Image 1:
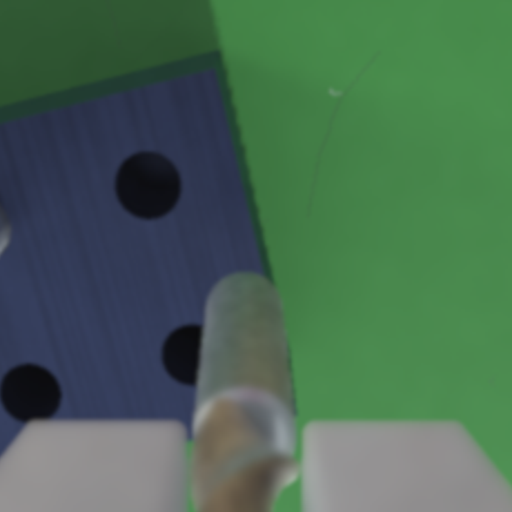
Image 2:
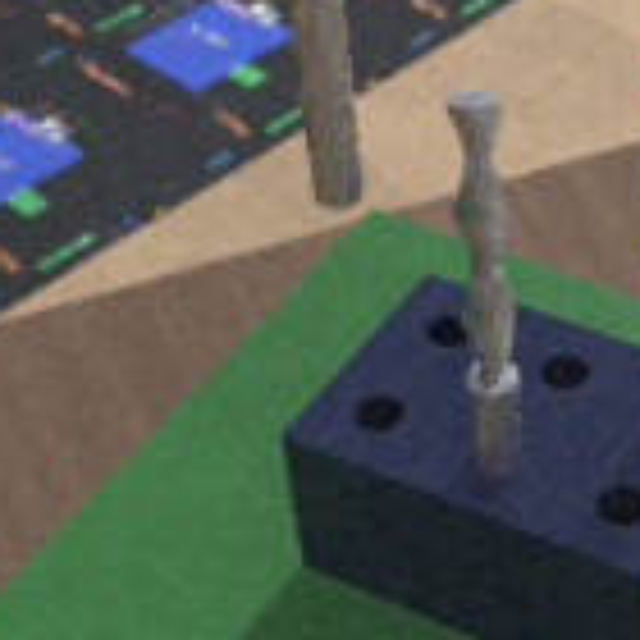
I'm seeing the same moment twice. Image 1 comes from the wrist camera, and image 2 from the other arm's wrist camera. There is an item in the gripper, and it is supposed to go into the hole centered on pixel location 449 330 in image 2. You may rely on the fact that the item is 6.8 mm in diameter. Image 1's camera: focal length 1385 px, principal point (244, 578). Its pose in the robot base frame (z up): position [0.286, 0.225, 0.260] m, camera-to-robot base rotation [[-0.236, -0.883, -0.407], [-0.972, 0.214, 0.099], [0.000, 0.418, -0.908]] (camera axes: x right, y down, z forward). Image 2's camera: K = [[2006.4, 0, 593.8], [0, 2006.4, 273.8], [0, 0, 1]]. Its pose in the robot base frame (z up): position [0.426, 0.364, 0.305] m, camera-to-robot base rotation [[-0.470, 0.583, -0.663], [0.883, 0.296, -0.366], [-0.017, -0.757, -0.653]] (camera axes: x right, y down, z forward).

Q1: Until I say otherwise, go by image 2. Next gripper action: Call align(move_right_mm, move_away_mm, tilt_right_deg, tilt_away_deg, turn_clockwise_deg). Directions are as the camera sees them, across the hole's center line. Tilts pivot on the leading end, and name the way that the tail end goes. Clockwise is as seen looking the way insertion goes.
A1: align(13.3, 3.6, 0, 0, 0)

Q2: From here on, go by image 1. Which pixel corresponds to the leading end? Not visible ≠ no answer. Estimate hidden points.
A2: (244, 308)

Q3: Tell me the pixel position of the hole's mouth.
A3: (192, 355)

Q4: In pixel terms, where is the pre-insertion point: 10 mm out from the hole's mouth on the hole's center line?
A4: (189, 381)

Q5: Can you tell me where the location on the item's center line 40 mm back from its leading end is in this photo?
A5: (244, 461)

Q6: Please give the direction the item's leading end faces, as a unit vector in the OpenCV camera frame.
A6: [0.00, -0.42, 0.91]

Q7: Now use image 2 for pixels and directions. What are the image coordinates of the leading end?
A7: (339, 197)

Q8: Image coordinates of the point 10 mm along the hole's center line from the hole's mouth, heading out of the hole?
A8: (445, 278)

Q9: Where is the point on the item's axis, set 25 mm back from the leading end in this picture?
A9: (319, 42)

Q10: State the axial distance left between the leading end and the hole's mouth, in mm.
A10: 29 mm

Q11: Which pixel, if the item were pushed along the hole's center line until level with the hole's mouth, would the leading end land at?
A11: (360, 357)

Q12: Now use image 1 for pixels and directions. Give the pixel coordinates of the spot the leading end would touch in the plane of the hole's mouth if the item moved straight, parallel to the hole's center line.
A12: (244, 243)
